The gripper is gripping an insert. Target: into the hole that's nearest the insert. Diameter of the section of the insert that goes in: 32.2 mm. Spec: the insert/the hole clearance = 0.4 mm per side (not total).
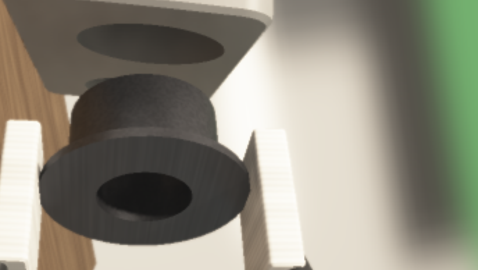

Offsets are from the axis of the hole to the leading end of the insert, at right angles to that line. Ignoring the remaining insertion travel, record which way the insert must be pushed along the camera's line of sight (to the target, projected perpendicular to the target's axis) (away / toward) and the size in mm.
Toward, 2.9 mm
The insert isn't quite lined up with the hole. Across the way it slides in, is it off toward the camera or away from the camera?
away
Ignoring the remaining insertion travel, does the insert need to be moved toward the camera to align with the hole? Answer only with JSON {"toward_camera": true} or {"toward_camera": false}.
{"toward_camera": true}
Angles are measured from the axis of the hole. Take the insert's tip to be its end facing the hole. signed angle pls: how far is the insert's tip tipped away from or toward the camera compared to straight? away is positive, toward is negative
+28.8°
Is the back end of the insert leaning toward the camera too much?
Yes
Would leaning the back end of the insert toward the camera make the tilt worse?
Yes
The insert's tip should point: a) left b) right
b
